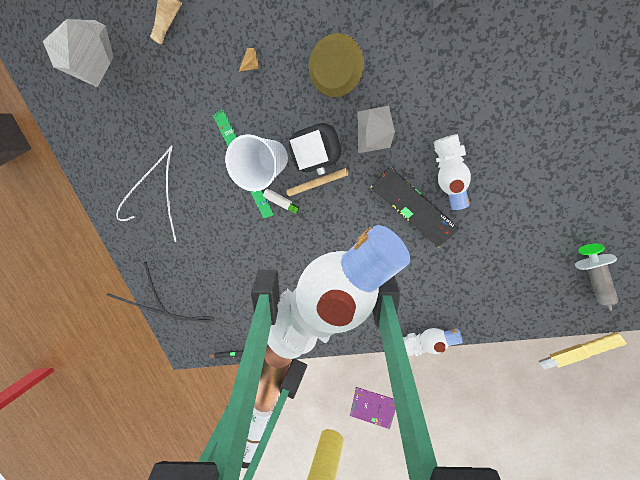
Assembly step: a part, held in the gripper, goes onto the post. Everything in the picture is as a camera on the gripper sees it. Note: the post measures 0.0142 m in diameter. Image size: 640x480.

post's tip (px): (278, 355)
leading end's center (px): (286, 334)
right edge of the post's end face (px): (291, 359)
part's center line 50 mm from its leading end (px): (349, 280)
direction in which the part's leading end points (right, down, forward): [-0.55, 0.59, 0.58]
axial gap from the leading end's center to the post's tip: 14.8 mm
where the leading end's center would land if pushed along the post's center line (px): (280, 352)
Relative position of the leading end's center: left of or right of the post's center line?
right
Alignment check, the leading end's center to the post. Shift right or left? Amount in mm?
left, 0.9 mm
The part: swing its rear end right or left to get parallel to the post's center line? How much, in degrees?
left, 20.0 deg
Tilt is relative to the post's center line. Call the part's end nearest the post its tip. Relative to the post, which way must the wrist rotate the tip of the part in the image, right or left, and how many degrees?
Right, 20.0 degrees
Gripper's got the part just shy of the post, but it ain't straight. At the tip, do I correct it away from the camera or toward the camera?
Toward
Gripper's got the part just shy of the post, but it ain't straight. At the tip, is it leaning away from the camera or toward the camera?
Away
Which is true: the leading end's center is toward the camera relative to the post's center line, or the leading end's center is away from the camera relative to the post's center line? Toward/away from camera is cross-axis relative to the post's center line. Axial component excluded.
away
